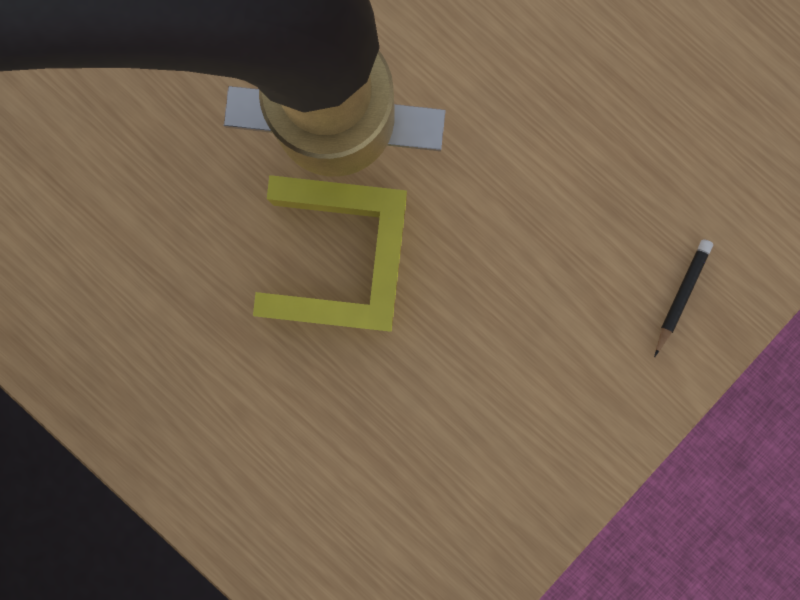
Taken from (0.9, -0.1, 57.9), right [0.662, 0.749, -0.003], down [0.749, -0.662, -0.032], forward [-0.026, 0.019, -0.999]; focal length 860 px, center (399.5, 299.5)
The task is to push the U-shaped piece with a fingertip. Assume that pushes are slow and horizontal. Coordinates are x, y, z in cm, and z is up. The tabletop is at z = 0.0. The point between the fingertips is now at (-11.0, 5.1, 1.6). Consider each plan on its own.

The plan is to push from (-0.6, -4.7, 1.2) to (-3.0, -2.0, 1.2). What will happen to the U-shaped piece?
It slides along with almost no turn.

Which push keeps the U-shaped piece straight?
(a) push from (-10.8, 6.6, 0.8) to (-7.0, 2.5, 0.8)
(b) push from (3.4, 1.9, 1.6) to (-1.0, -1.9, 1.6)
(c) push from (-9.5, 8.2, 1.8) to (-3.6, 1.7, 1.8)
(a)

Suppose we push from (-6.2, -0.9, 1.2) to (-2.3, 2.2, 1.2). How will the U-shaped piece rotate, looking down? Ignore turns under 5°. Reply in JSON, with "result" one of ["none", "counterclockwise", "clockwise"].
{"result": "none"}

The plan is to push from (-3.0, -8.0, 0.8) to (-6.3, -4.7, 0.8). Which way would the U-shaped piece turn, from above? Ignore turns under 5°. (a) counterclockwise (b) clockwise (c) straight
b

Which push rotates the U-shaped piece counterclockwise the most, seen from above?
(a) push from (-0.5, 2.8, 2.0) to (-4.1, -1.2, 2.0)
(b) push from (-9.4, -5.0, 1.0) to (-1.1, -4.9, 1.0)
(b)
